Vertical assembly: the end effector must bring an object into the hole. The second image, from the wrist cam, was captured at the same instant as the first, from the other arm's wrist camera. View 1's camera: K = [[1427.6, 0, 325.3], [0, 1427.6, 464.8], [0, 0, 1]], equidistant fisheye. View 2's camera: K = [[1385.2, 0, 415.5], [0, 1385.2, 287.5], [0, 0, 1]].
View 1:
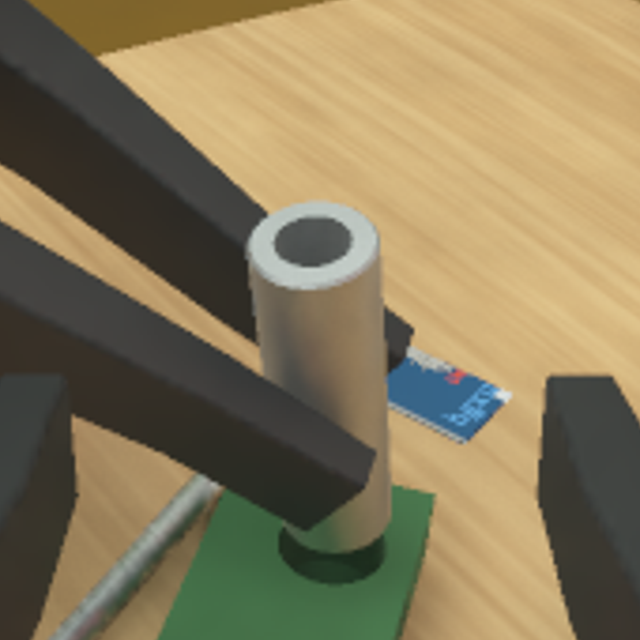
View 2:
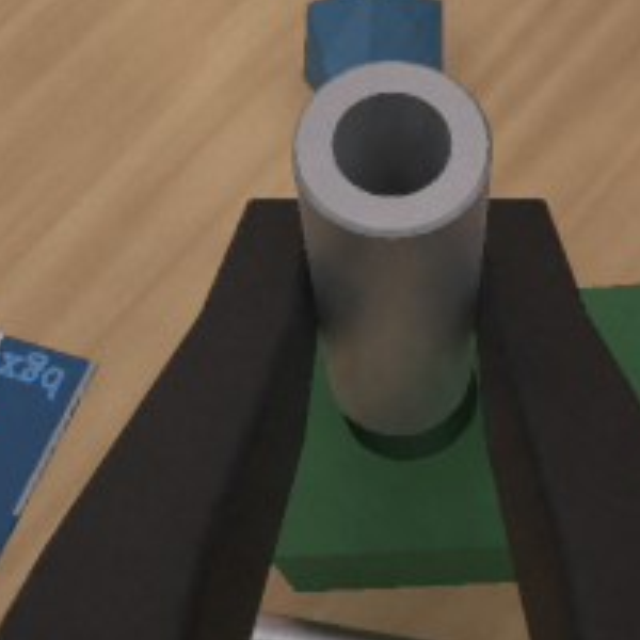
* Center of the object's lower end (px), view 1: (336, 508)
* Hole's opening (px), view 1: (332, 545)
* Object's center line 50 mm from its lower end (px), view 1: (317, 291)
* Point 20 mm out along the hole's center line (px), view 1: (341, 459)
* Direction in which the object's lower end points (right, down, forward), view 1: [0.06, 0.65, 0.76]
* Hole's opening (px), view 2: (409, 396)
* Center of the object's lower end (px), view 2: (399, 367)
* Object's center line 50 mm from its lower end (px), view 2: (393, 191)
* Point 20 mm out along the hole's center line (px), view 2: (383, 329)
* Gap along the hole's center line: 9 mm
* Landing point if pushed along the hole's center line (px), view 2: (410, 395)
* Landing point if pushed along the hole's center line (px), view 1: (332, 545)
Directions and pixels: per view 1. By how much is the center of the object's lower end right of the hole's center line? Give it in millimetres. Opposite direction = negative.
0
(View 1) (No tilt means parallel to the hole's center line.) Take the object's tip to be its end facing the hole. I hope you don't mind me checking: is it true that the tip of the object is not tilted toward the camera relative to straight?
Yes
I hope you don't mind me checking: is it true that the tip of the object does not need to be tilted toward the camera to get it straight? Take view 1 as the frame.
No
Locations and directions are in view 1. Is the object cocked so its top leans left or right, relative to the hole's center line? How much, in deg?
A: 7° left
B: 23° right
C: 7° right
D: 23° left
A
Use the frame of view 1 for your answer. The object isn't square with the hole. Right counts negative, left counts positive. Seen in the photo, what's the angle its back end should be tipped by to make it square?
-7°
